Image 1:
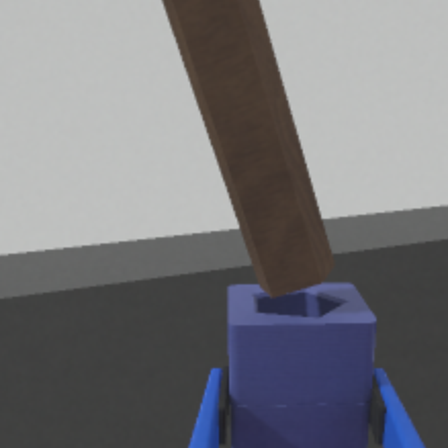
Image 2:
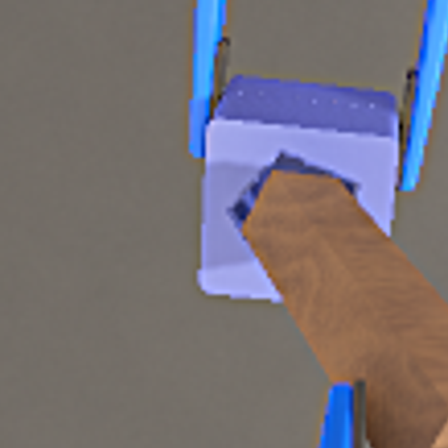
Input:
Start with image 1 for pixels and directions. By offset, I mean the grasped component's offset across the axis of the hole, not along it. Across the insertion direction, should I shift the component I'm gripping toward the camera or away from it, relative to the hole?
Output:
I should shift it away from the camera.

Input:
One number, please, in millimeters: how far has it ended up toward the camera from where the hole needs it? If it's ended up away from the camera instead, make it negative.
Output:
+2.0 mm

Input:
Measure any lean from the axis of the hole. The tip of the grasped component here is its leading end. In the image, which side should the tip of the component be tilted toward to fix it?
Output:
Left

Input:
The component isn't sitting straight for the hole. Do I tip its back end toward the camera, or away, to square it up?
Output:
Away
